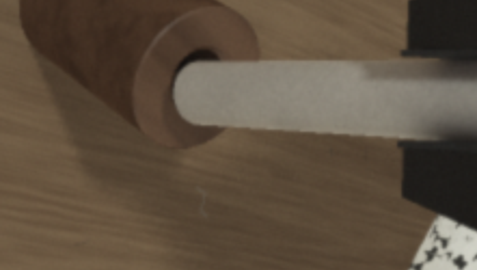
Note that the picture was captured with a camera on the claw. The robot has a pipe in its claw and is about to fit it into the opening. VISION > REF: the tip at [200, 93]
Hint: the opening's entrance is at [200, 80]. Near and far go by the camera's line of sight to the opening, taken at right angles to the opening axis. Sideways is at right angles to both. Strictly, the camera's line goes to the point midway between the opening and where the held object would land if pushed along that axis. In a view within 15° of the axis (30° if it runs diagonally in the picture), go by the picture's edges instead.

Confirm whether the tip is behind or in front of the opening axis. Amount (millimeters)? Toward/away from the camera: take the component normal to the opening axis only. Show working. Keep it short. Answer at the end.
Tip at [200, 93], opening at [200, 80]
Gap along the axis ≈ 6.6 mm
Pushed straight in, it lands at [176, 76]
Its miss has a component of 21.6 px toward the viewer
Scale that way ≈ 4.6 px/mm
Offset = 21.6 / 4.6 = 4.7 mm
Answer: In front, 4.7 mm
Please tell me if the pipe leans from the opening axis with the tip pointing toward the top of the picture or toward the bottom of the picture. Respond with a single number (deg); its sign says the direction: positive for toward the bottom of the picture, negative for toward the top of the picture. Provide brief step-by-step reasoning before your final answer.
Tip at [200, 93]
50 mm back along its center line: [435, 99]
If it were straight, that would be at [422, 248]
The difference has a component of 127.1 px toward the top of the picture
At about 8.04 px/mm, that's 127.1 / 8.04 = 15.8 mm
Its back end leans asin(15.8 / 50) = 18° that way, so its tip points toward the bottom of the picture
Answer: +18
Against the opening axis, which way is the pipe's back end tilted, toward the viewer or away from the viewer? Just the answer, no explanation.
Toward
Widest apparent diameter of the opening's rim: 62 px
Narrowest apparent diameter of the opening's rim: 45 px
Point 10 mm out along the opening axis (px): [236, 104]
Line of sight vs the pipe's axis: 35°
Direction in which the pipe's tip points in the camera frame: [-0.62, -0.06, 0.78]
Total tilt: 22°
